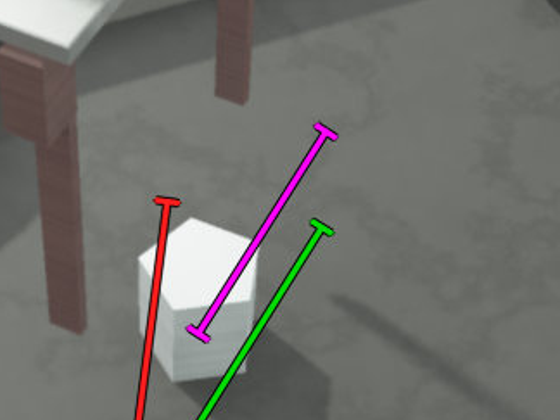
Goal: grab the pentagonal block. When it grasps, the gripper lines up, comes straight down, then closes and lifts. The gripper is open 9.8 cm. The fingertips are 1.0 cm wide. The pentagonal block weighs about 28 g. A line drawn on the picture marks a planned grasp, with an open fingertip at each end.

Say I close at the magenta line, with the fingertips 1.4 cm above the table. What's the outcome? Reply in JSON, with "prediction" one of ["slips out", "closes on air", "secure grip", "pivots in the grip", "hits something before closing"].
{"prediction": "hits something before closing"}
